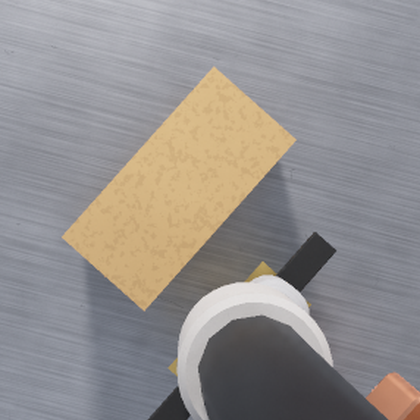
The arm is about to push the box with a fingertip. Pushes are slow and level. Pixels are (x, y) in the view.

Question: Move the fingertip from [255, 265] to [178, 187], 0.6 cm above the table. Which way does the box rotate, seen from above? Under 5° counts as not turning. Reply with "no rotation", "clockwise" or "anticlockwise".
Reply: no rotation
